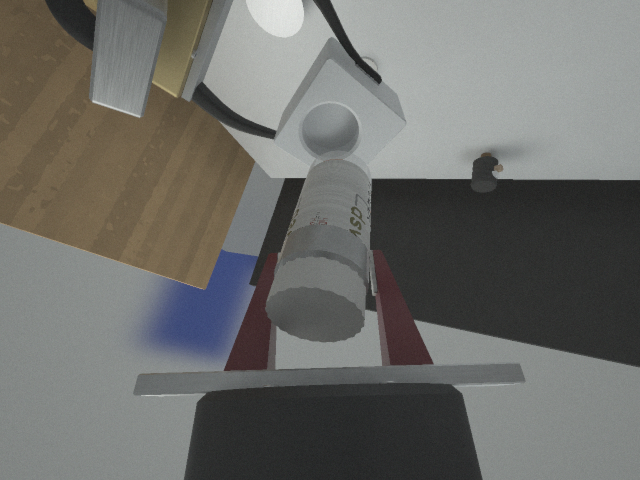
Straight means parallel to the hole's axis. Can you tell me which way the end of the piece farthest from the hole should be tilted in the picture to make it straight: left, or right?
Right

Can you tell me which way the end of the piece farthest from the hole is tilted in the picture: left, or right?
Left

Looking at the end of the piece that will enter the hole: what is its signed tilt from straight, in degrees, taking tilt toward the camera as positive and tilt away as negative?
-4°

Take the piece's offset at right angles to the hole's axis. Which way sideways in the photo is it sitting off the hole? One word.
right

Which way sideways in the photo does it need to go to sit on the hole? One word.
left

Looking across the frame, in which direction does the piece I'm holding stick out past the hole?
To the right.
